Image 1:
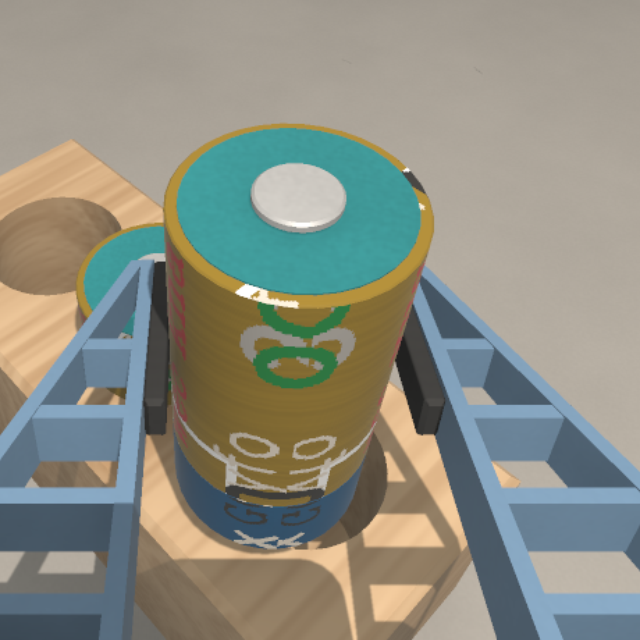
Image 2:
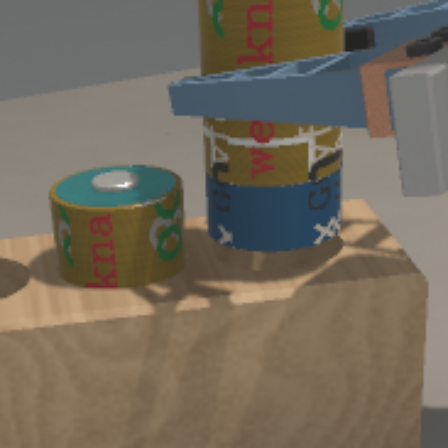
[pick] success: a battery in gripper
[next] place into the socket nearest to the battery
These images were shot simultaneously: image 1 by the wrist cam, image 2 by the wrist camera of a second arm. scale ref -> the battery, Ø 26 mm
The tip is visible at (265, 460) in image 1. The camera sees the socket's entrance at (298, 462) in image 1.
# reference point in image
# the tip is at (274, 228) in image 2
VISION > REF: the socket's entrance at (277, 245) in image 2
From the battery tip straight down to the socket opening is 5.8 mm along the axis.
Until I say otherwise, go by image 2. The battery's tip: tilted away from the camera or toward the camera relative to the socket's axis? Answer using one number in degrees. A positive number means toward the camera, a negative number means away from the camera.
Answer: 0
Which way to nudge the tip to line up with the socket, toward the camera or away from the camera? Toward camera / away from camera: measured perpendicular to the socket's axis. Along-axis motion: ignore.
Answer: away
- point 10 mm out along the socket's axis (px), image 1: (305, 427)
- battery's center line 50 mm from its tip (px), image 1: (297, 201)
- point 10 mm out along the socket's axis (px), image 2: (276, 196)
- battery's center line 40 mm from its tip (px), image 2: (270, 8)
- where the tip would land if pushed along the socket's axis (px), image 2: (274, 257)
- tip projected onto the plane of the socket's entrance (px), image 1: (263, 479)
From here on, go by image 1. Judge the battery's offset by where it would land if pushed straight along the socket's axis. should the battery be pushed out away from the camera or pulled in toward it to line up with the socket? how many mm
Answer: pushed out away from the camera, 4 mm
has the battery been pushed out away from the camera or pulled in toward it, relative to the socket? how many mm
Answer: pulled in toward the camera, 4 mm
